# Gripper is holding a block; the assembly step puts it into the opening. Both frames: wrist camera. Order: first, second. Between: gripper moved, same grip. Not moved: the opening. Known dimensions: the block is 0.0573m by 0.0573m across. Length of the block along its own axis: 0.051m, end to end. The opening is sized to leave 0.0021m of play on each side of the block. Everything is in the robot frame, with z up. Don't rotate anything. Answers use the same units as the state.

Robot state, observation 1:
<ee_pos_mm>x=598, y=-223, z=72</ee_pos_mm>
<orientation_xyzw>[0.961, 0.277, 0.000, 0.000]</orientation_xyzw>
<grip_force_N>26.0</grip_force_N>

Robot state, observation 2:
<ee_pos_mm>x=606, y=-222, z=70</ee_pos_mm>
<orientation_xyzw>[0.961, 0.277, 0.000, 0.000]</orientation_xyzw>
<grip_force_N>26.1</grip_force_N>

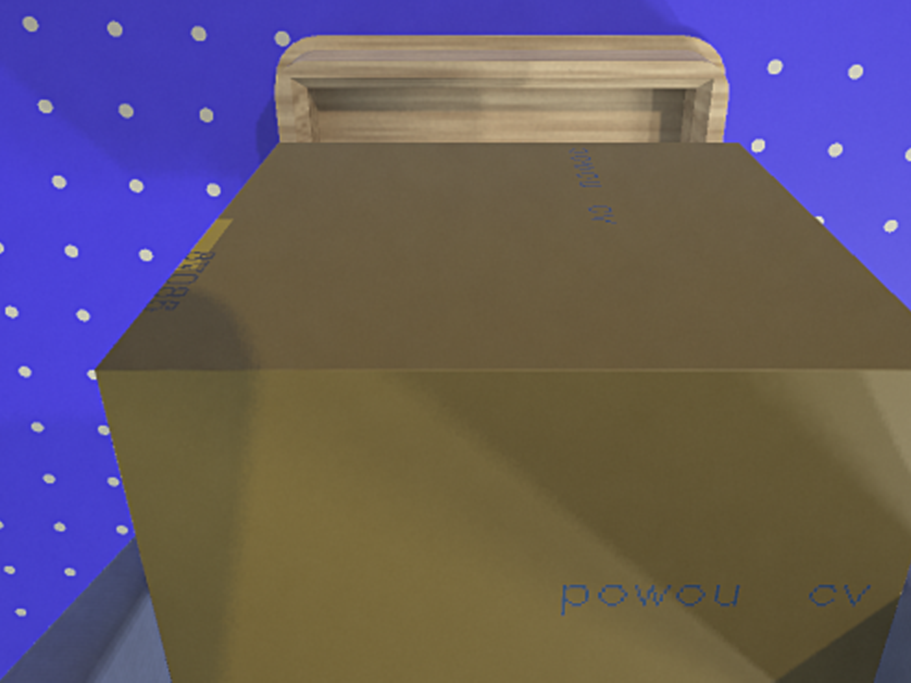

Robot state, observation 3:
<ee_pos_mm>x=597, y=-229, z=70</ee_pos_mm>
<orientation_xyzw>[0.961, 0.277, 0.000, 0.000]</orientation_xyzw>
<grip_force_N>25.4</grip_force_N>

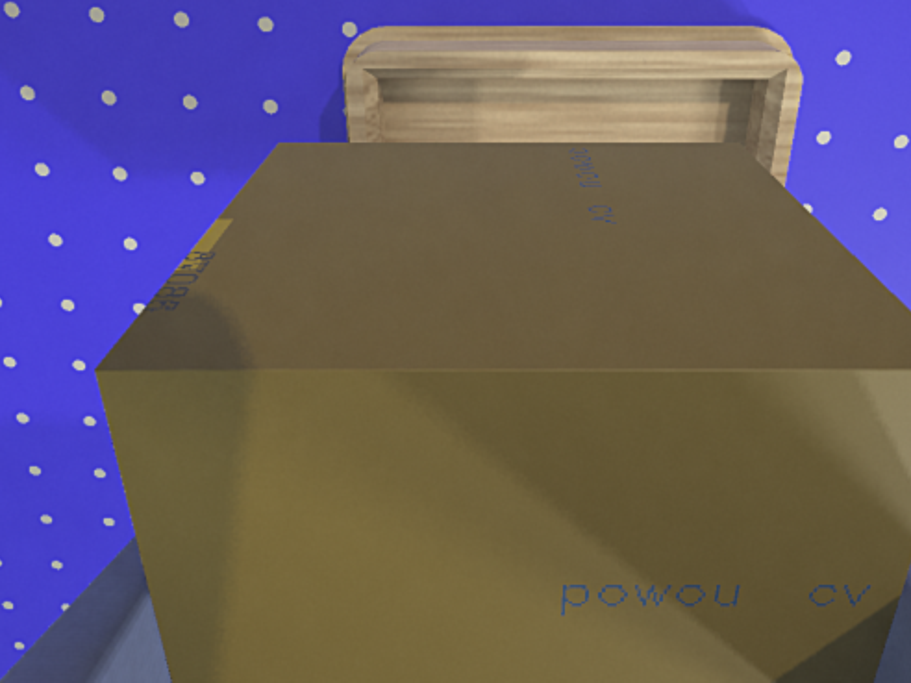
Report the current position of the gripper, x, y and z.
x=597, y=-229, z=70
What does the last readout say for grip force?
25.4 N
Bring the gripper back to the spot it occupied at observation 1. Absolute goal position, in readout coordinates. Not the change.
x=598, y=-223, z=72
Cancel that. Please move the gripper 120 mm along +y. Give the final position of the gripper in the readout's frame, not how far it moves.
x=597, y=-109, z=70
